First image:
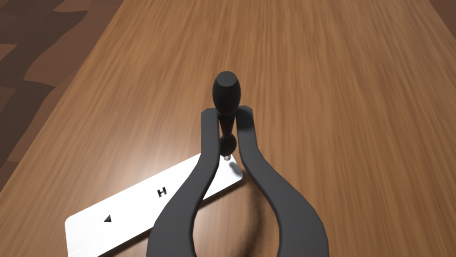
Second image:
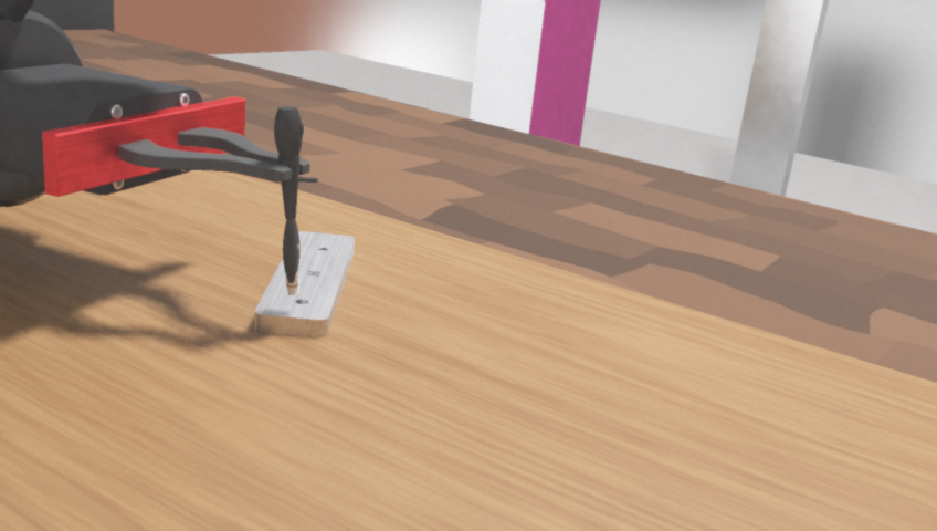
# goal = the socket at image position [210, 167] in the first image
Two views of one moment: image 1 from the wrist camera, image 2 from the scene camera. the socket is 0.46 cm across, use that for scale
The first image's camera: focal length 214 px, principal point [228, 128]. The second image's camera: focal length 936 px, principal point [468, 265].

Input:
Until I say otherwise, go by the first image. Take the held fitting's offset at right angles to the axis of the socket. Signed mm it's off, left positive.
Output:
-10.4 mm
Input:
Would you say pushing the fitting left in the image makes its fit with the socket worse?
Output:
No
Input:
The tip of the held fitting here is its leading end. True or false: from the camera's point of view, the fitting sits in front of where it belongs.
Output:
False
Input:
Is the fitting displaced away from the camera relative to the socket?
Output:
Yes
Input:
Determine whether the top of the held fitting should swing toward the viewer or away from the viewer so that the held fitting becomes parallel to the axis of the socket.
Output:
Away
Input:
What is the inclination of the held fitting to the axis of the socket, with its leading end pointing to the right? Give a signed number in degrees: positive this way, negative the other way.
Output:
-2
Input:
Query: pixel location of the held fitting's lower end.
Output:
[227, 157]
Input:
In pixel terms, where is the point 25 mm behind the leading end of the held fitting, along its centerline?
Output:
[227, 137]
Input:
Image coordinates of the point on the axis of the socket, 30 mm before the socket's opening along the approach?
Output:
[203, 144]
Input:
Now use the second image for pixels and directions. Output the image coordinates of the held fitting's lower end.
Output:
[292, 293]
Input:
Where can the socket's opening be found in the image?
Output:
[301, 301]
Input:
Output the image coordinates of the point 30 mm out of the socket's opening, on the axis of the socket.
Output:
[305, 222]
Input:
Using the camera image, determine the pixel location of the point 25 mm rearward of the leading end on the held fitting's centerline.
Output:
[290, 224]
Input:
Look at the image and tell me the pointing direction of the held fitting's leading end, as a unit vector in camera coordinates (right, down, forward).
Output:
[-0.04, 0.94, 0.35]
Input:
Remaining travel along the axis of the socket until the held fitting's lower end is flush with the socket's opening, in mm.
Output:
7.1 mm
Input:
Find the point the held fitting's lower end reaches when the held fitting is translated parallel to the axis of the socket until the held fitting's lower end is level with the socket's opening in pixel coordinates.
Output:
[291, 312]
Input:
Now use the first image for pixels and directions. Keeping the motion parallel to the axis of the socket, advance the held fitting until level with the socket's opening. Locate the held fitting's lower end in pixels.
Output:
[227, 162]
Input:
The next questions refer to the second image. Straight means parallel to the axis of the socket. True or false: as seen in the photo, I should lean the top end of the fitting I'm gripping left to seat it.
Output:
False
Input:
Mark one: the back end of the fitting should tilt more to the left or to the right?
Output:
right
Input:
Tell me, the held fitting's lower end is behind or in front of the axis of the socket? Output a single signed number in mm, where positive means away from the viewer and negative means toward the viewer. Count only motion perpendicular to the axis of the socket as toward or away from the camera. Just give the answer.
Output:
-9.9
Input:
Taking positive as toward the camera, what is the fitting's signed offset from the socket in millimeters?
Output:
+9.9 mm
